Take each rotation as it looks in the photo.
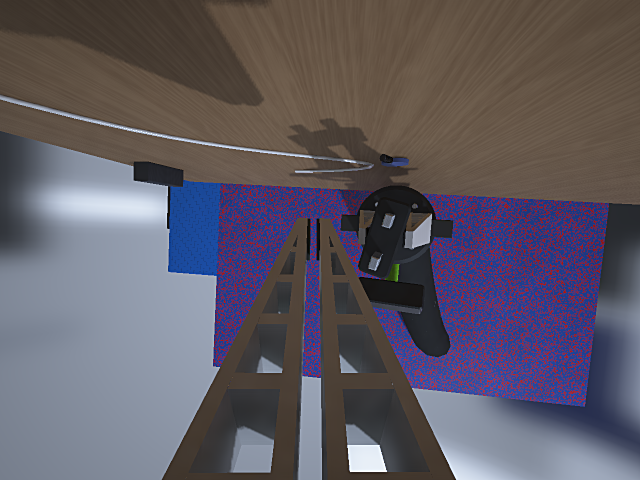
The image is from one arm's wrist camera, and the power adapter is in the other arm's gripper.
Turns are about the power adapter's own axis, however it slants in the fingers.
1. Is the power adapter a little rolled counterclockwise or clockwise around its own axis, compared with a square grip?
clockwise
